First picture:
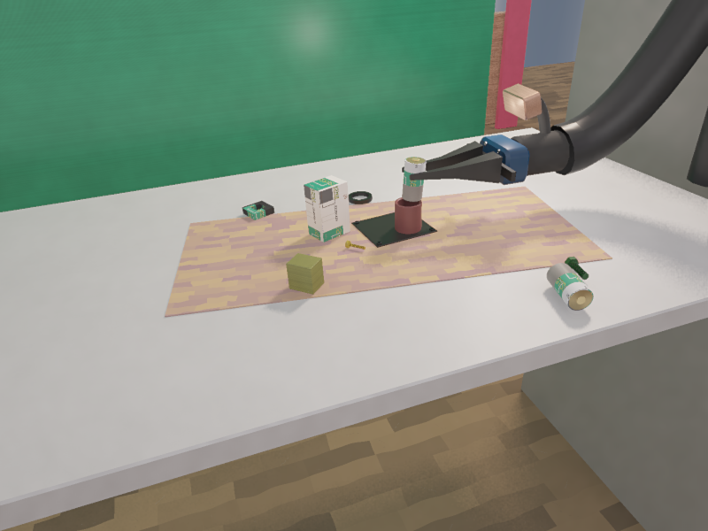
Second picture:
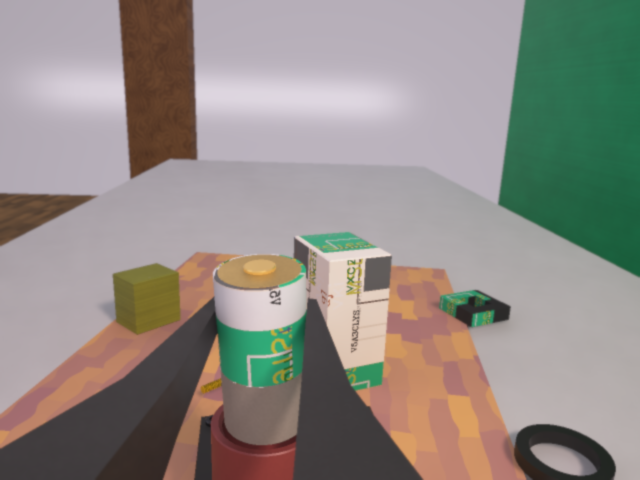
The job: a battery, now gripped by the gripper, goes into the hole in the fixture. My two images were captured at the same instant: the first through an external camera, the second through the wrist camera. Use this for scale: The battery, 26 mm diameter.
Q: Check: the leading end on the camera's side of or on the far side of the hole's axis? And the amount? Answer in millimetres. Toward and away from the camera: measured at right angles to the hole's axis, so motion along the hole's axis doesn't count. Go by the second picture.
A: 5.4 mm to the camera's side

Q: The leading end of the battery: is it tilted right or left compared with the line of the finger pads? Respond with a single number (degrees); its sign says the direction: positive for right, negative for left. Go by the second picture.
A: 2

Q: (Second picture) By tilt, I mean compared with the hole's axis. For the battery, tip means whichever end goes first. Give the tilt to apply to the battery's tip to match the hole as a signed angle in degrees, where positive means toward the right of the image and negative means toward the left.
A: -3°

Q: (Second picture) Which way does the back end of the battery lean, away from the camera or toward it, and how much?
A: Toward the camera, 4 degrees.

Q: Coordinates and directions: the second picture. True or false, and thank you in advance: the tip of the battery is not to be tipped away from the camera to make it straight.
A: True
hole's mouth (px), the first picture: (408, 201)
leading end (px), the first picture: (411, 197)
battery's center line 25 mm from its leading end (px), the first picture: (413, 179)
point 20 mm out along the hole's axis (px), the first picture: (408, 187)
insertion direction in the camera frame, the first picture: [0.05, 0.86, 0.51]
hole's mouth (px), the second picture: (265, 418)
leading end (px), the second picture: (266, 416)
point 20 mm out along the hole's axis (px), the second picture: (265, 364)
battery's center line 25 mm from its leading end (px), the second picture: (263, 347)
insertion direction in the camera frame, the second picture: [-0.04, 0.96, 0.27]
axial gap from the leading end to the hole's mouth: 4.7 mm
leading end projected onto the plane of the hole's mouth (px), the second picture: (266, 429)
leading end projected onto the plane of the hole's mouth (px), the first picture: (411, 200)
